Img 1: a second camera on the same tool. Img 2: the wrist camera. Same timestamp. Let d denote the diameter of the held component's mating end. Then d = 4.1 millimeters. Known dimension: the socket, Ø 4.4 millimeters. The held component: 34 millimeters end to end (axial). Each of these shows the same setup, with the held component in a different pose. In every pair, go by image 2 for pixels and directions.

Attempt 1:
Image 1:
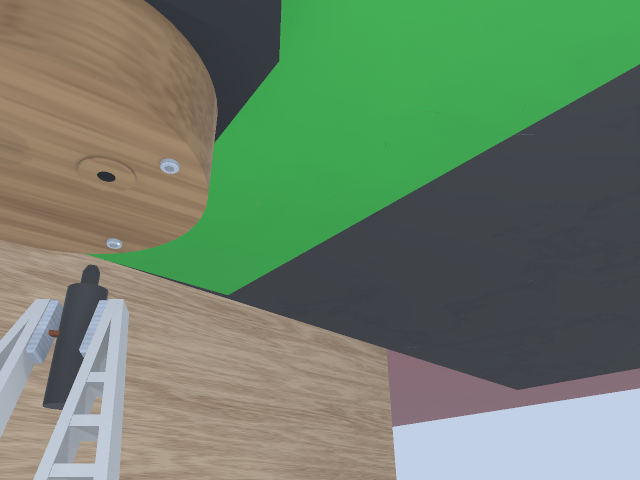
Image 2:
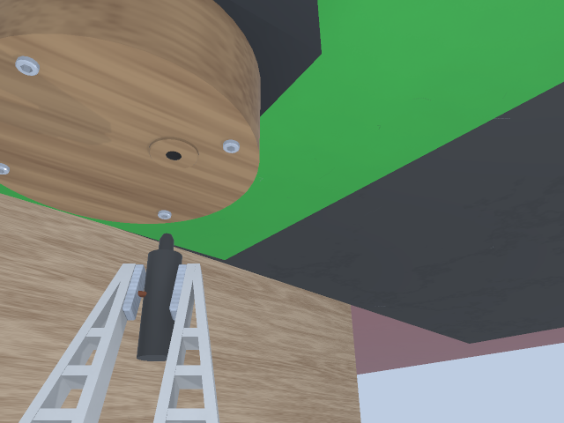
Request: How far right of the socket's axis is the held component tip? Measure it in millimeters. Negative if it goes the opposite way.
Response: 1
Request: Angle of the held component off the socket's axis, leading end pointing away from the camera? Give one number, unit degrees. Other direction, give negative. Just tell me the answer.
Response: -1
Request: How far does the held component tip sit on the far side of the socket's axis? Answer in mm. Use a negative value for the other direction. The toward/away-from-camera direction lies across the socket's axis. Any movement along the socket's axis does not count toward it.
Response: 4
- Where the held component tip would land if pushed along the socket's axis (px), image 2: (176, 162)

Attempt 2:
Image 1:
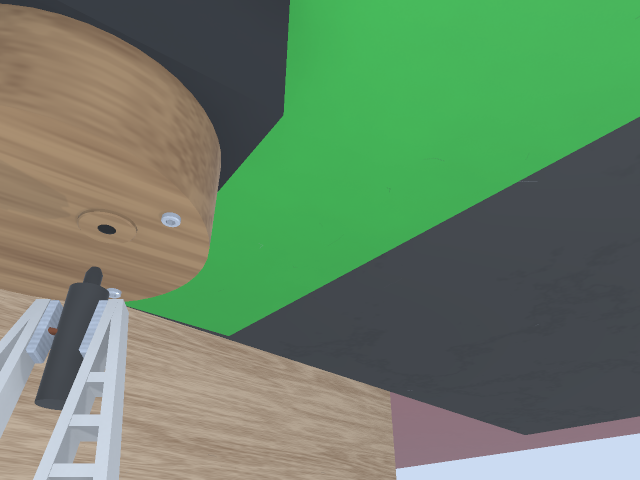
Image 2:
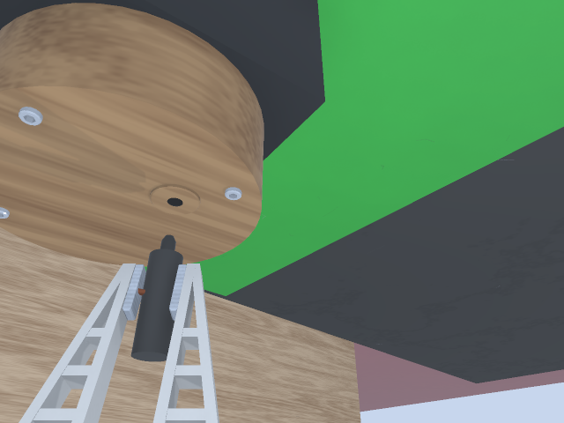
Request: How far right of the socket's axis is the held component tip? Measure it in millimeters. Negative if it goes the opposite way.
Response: 0
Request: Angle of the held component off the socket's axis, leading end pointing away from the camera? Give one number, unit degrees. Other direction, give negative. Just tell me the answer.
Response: 0
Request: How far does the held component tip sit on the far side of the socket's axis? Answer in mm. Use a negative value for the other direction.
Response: 0
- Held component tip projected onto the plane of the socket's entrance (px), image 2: (175, 202)

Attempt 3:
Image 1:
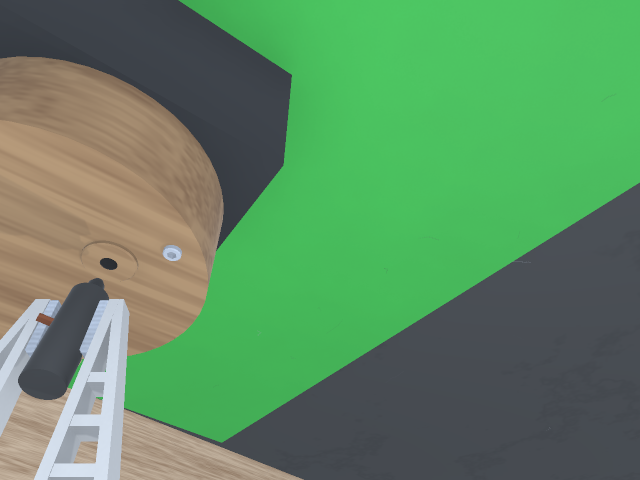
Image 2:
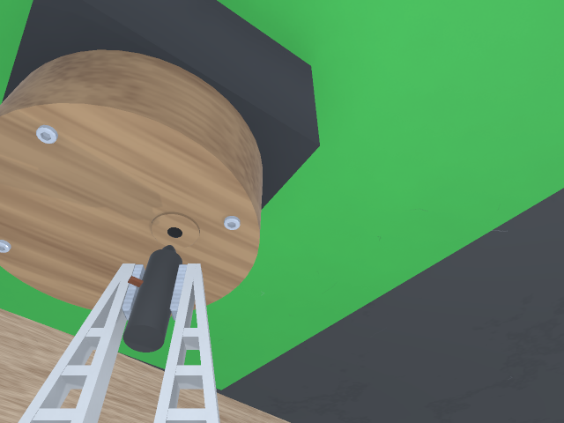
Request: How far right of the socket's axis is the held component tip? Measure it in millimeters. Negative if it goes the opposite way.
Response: 0
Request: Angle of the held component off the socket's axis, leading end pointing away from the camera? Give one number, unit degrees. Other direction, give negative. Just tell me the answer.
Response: 10
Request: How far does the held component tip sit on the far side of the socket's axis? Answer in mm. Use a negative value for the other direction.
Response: -1
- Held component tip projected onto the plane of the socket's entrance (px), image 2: (174, 229)

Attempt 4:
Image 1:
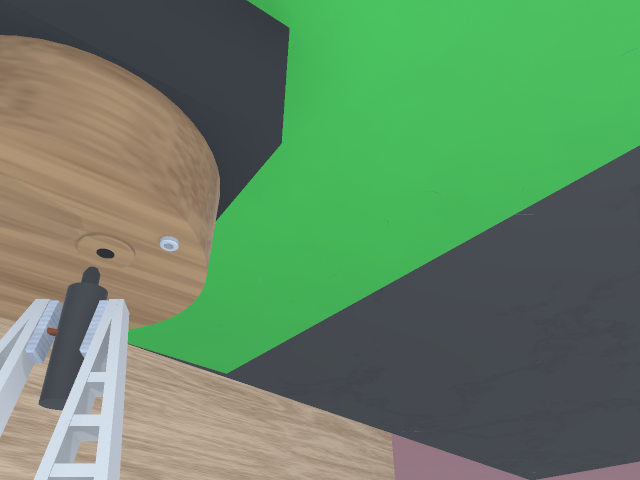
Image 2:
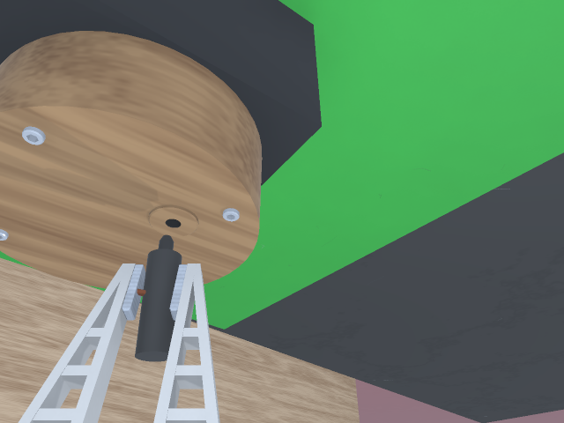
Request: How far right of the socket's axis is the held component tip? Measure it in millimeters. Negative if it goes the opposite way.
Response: -1
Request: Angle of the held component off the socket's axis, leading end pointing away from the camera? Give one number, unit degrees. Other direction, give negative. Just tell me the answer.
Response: -3
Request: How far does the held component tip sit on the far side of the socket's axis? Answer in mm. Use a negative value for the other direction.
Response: -4
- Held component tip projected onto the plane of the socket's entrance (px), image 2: (171, 216)

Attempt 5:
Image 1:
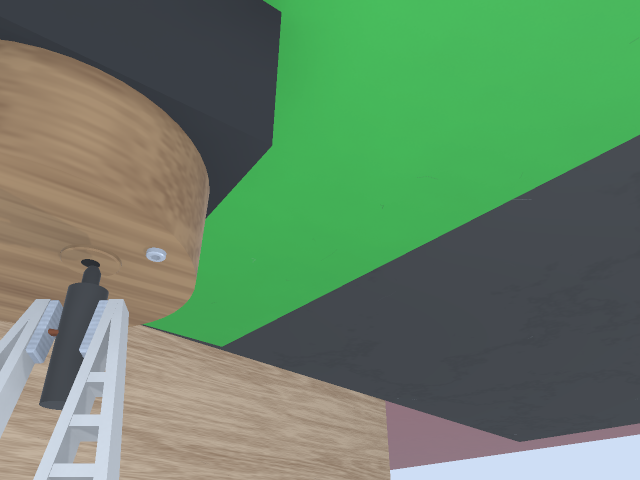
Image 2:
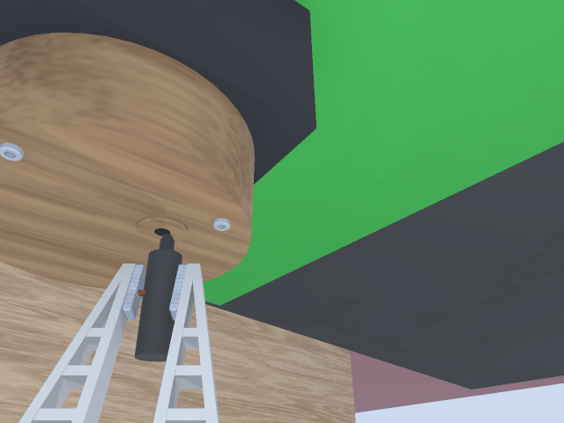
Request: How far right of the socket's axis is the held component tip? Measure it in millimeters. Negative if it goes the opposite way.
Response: 2
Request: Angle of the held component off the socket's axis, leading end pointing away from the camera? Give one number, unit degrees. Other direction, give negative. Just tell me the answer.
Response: -2
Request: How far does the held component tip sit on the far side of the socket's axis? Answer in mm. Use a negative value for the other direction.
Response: -4
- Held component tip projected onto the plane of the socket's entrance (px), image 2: (169, 227)
